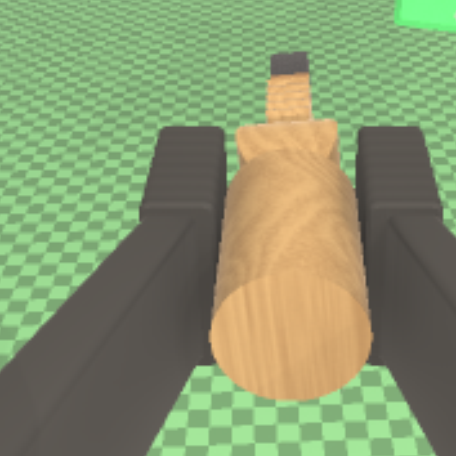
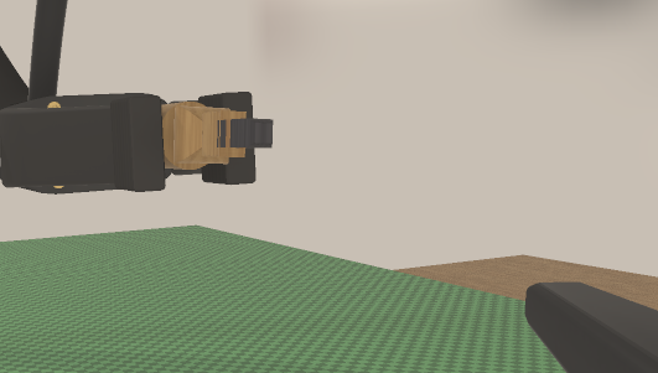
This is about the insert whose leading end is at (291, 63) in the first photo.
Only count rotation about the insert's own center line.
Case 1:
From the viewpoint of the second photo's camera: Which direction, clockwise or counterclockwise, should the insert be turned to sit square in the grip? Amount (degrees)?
Counterclockwise, 5.1 degrees
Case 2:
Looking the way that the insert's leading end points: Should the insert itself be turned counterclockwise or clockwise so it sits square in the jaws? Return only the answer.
Clockwise
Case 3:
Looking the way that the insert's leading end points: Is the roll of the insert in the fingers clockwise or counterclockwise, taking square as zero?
Counterclockwise
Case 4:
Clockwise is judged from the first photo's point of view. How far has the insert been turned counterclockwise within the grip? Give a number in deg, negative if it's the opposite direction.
+5.1
